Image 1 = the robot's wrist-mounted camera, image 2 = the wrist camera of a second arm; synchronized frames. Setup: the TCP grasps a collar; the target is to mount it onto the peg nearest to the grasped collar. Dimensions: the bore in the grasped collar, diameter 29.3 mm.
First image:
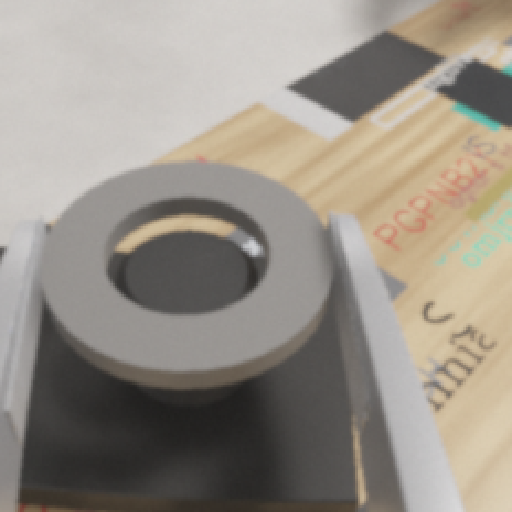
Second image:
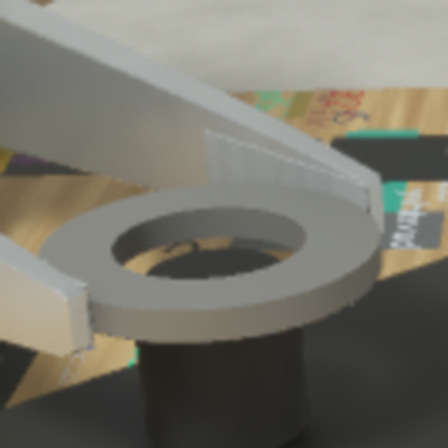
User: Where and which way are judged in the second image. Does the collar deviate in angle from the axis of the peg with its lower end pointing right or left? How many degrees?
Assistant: 0 deg
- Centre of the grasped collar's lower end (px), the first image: (187, 271)
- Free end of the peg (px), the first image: (186, 270)
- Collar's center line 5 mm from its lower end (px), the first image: (186, 251)
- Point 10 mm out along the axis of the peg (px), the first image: (185, 230)
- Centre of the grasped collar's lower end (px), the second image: (211, 273)
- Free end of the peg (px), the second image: (214, 275)
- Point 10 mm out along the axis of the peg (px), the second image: (208, 213)
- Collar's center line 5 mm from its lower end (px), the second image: (208, 241)
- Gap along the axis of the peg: 0.3 mm
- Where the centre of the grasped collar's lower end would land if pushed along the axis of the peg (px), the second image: (211, 274)
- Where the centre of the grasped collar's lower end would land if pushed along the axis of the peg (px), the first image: (187, 272)
